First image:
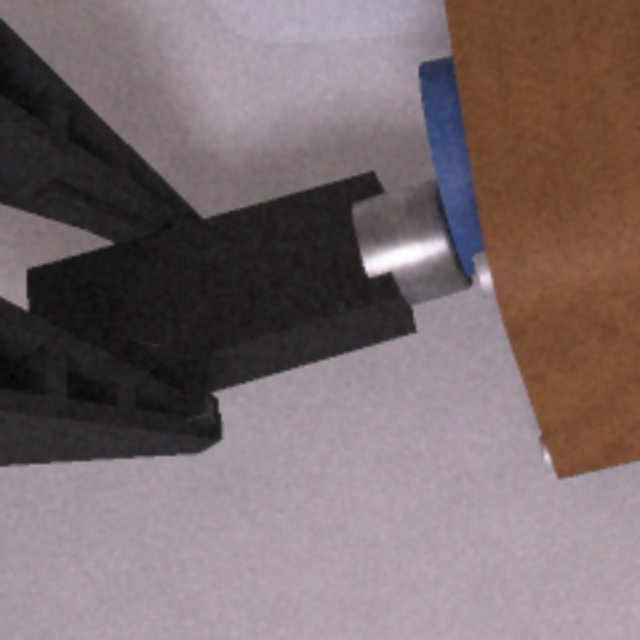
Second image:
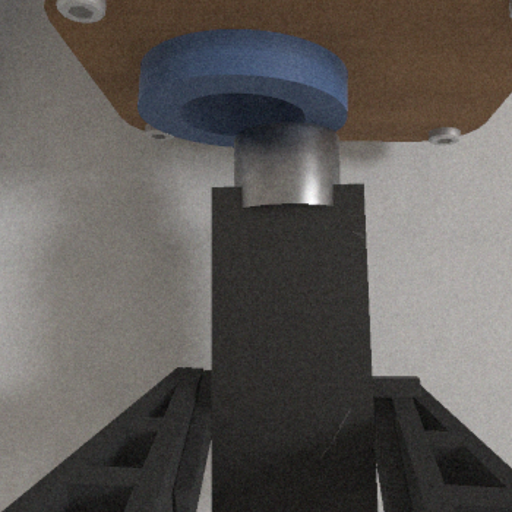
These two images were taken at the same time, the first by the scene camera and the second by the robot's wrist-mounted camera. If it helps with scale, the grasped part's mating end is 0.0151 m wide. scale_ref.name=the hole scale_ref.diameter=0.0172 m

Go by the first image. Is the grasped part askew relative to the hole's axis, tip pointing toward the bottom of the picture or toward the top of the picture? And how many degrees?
4° up
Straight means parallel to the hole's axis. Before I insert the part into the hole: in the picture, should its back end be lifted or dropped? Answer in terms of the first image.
Lifted
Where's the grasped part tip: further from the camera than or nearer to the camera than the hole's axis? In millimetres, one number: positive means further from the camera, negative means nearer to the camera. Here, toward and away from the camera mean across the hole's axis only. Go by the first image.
1.1
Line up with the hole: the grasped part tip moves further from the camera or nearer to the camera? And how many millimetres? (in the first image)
1.1 mm nearer
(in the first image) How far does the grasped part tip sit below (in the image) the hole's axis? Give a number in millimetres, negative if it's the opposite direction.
8.3
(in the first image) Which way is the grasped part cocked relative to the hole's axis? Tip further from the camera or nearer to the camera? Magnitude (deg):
1° nearer
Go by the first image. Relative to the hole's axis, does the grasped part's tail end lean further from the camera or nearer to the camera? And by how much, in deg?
1° further
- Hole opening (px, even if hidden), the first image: (446, 170)
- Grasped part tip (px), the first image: (455, 233)
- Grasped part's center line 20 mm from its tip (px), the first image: (304, 277)
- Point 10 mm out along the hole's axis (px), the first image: (368, 186)
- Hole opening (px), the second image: (242, 117)
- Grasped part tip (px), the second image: (286, 136)
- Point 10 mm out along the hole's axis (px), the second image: (239, 188)
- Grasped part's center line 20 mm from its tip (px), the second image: (289, 275)
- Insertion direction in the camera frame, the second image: [0.04, -0.97, 0.23]
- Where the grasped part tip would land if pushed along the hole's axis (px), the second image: (286, 131)
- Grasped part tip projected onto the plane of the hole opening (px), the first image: (461, 232)
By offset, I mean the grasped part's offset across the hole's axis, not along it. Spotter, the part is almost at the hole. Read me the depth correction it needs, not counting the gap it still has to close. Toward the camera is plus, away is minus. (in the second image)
+5.5 mm
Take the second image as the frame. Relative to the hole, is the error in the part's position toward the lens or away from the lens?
Away from the lens
